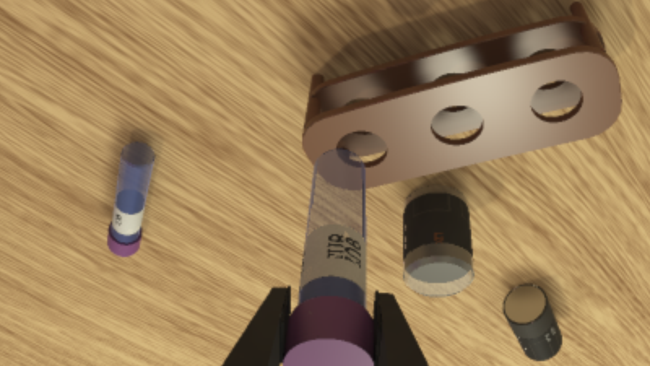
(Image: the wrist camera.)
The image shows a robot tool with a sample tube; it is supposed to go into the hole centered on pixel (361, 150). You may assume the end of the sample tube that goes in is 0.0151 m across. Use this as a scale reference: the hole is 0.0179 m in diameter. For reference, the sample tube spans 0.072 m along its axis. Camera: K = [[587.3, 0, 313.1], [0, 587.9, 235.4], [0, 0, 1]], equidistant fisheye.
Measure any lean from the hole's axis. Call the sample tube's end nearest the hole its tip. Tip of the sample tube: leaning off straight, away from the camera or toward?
Away
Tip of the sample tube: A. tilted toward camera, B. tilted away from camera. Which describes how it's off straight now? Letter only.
B
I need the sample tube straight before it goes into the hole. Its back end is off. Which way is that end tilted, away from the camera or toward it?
Toward the camera.
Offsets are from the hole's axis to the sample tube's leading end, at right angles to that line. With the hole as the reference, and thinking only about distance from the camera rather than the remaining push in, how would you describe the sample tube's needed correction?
Further from the camera
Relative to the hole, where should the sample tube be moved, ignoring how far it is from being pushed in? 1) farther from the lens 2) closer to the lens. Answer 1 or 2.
1
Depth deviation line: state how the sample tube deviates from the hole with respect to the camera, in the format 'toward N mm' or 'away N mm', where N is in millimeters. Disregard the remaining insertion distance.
toward 18.8 mm
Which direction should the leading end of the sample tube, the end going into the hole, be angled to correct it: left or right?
right
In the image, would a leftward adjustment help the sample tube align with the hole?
No
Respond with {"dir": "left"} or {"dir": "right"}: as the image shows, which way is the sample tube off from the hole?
{"dir": "left"}
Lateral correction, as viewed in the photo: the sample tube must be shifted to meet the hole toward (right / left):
Right
